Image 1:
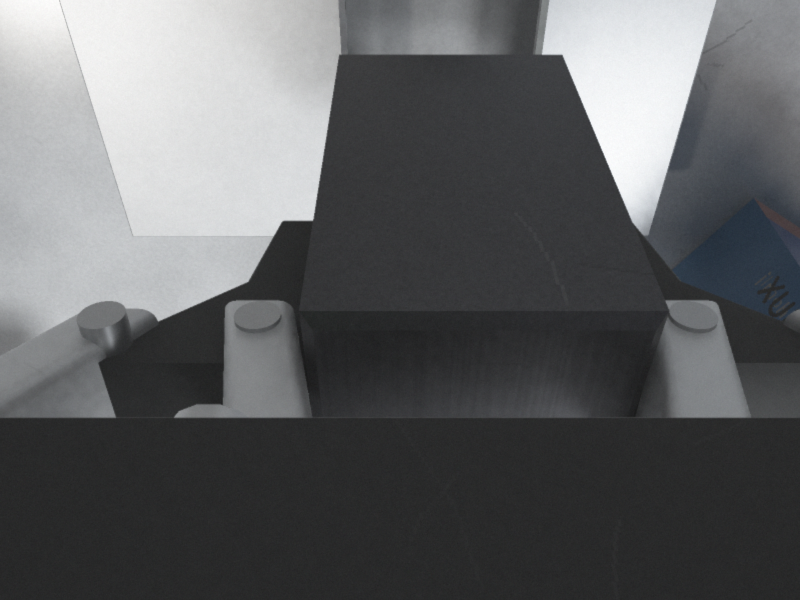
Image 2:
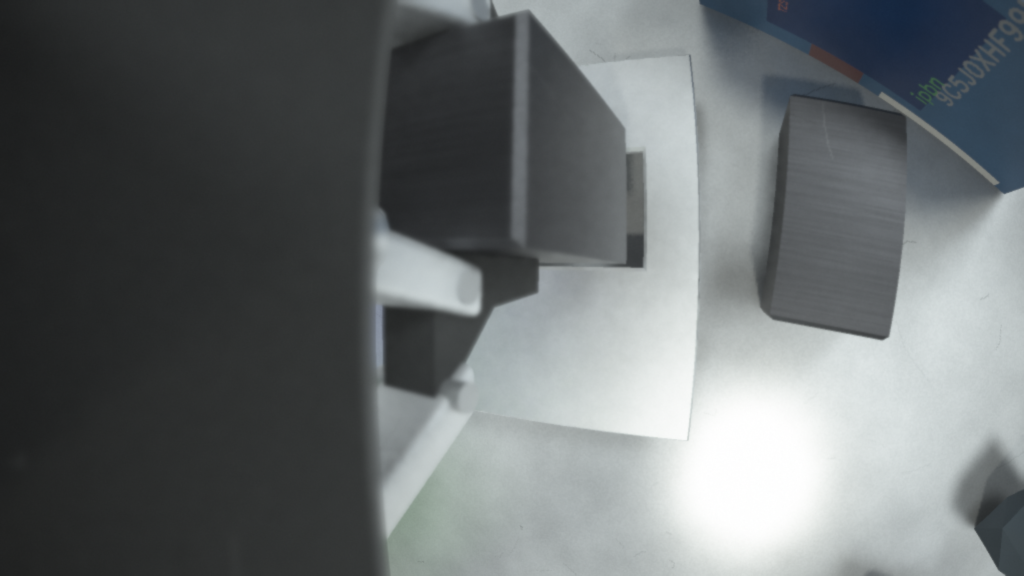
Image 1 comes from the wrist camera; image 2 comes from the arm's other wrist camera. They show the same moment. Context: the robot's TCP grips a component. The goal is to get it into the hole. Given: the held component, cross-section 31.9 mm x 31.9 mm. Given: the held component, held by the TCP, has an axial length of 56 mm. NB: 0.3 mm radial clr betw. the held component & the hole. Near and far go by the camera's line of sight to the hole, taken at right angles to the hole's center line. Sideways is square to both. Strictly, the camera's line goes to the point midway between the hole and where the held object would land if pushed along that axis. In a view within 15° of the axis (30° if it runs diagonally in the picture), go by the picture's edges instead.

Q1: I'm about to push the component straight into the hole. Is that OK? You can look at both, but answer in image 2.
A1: Yes. It's lined up and straight, so push it straight in.
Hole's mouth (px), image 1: (440, 94)
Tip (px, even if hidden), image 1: (445, 149)
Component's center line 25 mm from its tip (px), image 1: (454, 244)
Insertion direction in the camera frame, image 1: [0.00, -0.67, 0.75]
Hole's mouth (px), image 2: (586, 209)
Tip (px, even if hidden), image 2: (563, 197)
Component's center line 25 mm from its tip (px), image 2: (518, 176)
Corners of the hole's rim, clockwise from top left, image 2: (534, 157), (642, 150), (642, 267), (532, 266)
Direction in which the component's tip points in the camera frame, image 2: [0.45, -0.02, 0.89]
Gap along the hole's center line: 19 mm
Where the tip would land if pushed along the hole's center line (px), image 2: (587, 209)
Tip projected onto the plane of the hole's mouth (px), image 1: (440, 95)
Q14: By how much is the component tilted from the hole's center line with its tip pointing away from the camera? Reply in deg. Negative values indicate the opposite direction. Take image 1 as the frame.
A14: 0.0
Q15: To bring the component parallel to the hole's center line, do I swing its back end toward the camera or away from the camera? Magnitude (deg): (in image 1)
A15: 0.0°
